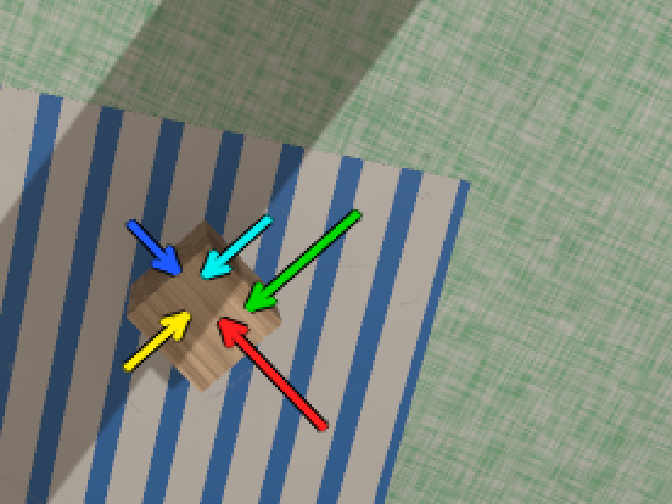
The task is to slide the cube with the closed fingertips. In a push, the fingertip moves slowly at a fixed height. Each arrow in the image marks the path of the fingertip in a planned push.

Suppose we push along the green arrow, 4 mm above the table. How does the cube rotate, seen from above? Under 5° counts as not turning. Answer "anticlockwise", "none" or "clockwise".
clockwise
